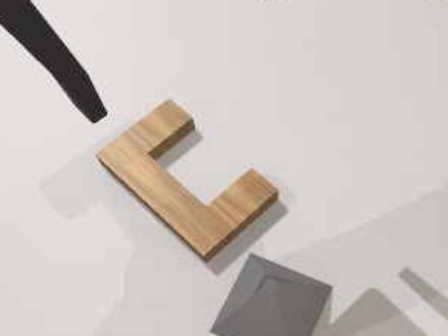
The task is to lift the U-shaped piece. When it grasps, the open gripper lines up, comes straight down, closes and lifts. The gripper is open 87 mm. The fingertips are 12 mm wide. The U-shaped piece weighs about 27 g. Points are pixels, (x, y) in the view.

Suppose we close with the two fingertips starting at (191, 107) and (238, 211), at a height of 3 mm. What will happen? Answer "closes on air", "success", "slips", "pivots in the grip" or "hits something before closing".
hits something before closing
